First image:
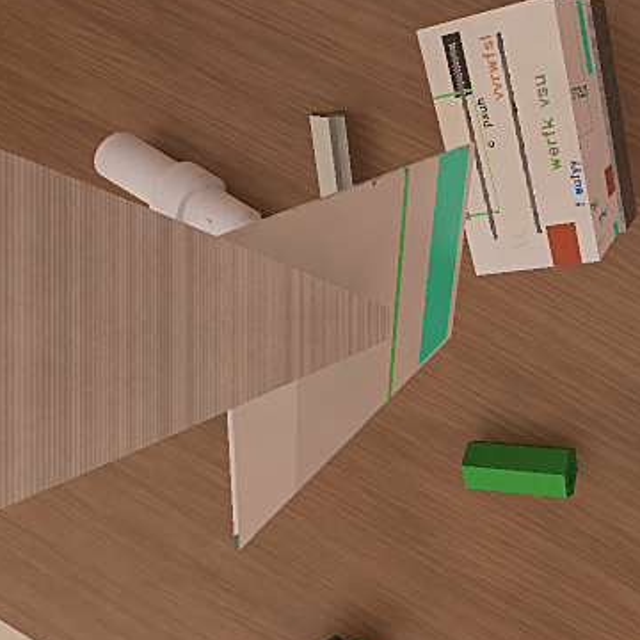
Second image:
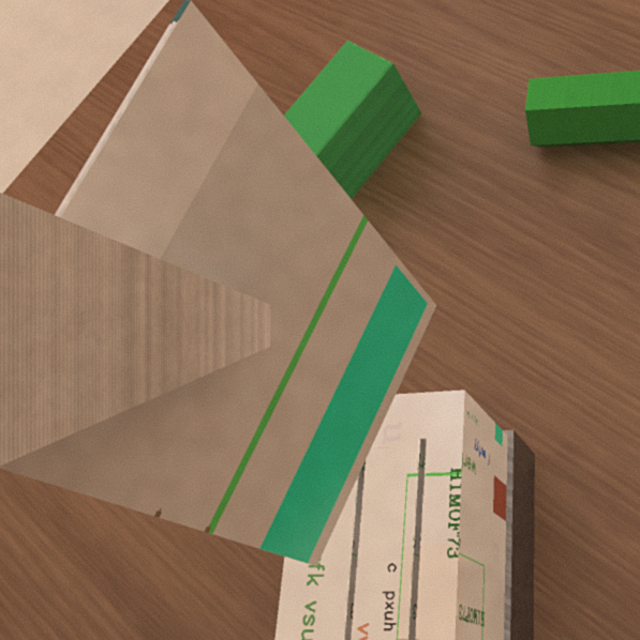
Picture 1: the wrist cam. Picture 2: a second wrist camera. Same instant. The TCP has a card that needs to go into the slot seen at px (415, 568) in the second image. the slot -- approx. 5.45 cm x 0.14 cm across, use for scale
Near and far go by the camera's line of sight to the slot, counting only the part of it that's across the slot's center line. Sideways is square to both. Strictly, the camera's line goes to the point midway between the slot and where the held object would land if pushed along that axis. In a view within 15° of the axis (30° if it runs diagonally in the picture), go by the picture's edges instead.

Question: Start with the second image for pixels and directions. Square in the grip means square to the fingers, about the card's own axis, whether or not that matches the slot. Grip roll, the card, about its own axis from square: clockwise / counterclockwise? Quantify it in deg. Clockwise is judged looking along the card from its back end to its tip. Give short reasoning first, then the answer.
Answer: Across its tip, its midline runs from (318, 558) to (432, 311)
Square in the fingers, that would run from (355, 568) to (397, 306)
So it's rolled about 17° clockwise
=> clockwise, 17°

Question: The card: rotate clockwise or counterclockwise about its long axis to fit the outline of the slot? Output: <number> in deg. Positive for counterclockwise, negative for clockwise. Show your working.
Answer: Across its tip, its midline runs from (318, 558) to (432, 311)
Matched to the slot, that would run from (366, 568) to (387, 306)
So it's rolled about 22° clockwise
=> 22

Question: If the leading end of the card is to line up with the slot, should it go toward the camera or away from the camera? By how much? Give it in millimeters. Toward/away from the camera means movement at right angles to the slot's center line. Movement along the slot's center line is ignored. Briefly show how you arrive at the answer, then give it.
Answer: The second image: tip at (377, 430), slot at (415, 568)
The first image: tip at (461, 245), slot at (474, 146)
Let g be the gap along the axis, d the offset away from the second image's camera, and s the offset downward in the second image
s ≈ -19.6 mm
In the second image it looks 16.0 mm out along the axis: 0.37 g + 0.92 d + 0.13 s = 16.0
In the first image it looks 12.6 mm out along the axis: 0.4 g - 0.73 d - 0.55 s = 12.6
Solving: g = 23.8 mm, d = 10.6 mm
=> toward, 10.6 mm

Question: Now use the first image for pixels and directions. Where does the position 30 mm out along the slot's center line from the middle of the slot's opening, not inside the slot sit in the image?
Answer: (428, 164)

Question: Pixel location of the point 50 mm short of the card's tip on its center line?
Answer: (360, 318)

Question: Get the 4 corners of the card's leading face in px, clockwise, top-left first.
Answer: (471, 147), (474, 148), (452, 331), (449, 330)

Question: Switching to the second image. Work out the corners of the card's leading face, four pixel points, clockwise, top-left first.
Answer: (430, 310), (434, 312), (320, 559), (316, 557)

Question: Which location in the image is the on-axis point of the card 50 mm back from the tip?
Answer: (241, 332)

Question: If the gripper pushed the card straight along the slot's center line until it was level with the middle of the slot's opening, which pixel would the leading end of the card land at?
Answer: (420, 460)

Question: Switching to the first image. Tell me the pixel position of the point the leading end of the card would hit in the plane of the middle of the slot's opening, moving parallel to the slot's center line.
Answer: (493, 222)

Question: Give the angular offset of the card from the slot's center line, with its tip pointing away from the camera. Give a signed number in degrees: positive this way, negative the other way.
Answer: 0
